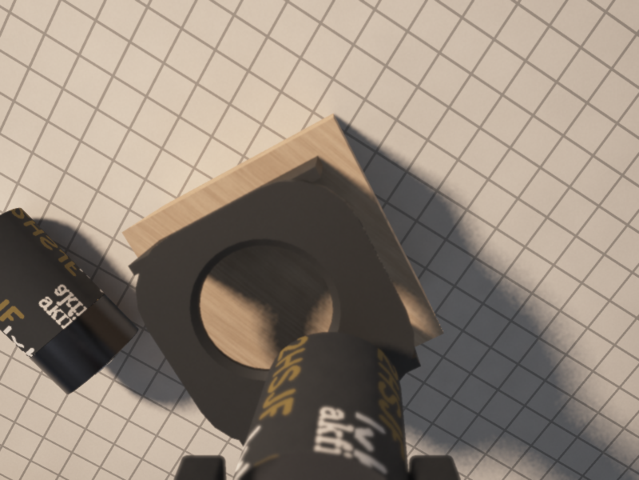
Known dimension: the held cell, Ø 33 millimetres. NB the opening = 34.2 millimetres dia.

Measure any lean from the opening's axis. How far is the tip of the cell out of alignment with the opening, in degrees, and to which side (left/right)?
3 degrees, right
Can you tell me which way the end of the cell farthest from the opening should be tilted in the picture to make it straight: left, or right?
Right
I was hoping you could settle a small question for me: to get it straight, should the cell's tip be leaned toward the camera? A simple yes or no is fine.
No
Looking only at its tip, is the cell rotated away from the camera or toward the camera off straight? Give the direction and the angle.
Toward the camera, 4°
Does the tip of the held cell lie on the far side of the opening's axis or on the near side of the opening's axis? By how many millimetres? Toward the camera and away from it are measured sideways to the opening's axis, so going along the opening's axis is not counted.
14.7 mm to the far side
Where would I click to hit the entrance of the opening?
(265, 312)
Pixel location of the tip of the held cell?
(333, 392)
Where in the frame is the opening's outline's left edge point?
(197, 303)
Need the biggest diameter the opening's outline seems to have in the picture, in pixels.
135
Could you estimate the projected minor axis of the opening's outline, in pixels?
125
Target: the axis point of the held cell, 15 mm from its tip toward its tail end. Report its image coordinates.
(328, 430)
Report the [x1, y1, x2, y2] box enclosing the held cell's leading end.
[267, 331, 401, 448]
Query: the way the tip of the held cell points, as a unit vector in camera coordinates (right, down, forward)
[0.09, -0.30, 0.95]
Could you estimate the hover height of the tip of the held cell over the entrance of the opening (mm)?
8.7
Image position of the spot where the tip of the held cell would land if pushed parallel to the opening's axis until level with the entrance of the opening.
(333, 374)
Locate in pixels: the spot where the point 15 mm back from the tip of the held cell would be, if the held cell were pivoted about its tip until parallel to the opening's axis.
(333, 427)
